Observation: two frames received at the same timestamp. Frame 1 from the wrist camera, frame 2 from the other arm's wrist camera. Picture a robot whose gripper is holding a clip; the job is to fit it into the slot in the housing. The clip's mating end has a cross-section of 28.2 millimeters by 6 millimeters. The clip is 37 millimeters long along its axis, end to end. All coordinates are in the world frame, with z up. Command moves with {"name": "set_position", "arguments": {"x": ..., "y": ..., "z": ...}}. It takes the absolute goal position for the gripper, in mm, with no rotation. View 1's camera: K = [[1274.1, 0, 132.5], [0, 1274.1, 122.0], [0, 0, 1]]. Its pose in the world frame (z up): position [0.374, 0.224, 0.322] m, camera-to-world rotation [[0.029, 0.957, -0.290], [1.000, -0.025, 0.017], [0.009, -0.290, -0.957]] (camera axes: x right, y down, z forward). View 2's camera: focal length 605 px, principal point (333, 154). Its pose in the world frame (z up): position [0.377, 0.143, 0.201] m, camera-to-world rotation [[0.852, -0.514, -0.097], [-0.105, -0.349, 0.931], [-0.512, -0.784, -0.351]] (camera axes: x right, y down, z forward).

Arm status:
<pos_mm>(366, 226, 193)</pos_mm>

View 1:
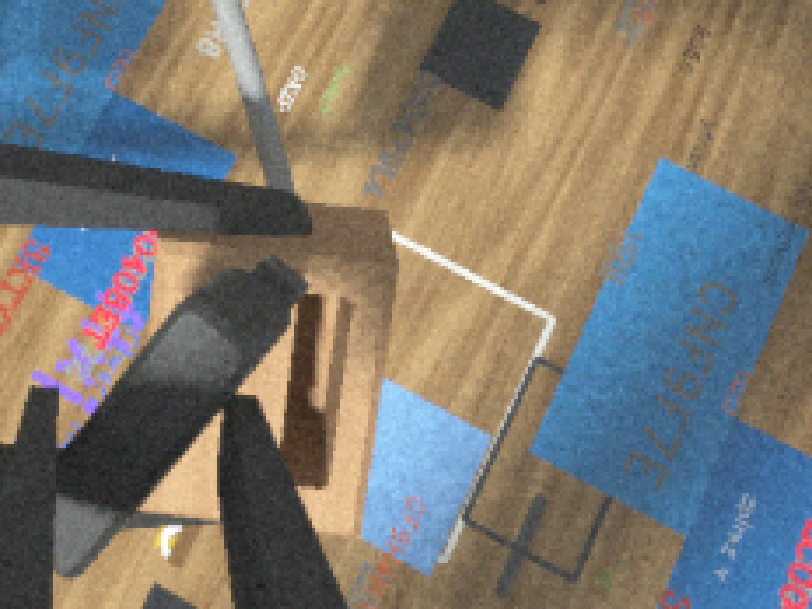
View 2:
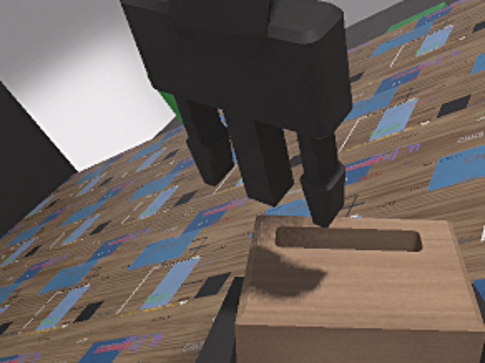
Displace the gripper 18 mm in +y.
{"name": "set_position", "arguments": {"x": 366, "y": 244, "z": 193}}

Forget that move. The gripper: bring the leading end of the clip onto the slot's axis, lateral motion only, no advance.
{"name": "set_position", "arguments": {"x": 380, "y": 237, "z": 186}}
